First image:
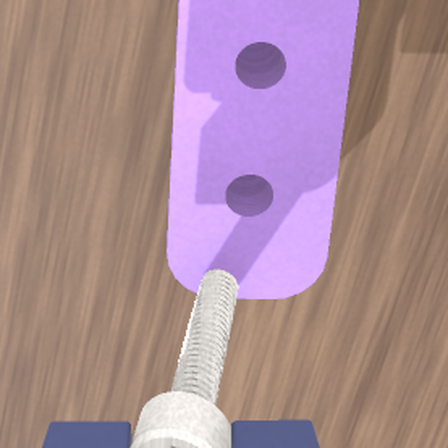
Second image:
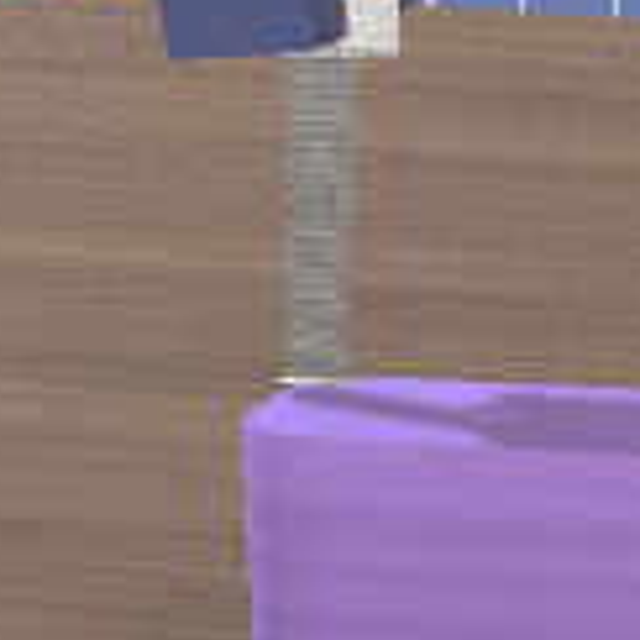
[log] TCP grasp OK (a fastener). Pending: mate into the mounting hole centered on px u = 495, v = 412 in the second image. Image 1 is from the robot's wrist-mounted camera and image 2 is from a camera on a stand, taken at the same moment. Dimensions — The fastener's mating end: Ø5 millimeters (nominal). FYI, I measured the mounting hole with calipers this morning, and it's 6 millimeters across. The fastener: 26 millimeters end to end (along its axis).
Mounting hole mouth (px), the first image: (249, 195)
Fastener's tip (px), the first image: (219, 284)
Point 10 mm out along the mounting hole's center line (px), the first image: (257, 248)
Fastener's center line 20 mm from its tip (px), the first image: (187, 420)
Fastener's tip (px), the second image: (317, 385)
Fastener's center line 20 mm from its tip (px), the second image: (323, 69)
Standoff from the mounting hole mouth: 0.6 mm
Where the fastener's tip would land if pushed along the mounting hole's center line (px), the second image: (317, 394)
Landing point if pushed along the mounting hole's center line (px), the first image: (219, 281)
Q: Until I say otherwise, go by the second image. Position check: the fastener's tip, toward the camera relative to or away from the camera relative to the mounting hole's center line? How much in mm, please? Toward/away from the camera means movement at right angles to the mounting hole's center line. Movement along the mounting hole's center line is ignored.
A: Away, 6.5 mm
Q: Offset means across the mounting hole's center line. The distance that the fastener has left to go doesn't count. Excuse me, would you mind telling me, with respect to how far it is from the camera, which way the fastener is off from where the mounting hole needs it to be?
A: Too far from the camera
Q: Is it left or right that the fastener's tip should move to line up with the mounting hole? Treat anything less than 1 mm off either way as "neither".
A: Right
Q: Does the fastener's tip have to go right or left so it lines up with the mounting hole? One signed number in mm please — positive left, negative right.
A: -11.5
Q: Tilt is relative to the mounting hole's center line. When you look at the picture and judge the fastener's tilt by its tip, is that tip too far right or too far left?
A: The tip is too far left.
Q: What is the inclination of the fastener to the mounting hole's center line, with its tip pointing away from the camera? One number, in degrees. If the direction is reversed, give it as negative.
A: -11
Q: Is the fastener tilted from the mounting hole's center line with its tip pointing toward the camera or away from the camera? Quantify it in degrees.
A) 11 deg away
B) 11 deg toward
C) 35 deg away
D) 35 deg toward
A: B
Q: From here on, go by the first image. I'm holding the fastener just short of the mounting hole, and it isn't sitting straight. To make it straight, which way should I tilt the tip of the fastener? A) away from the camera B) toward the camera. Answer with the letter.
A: B
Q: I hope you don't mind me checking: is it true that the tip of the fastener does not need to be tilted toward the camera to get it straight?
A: No
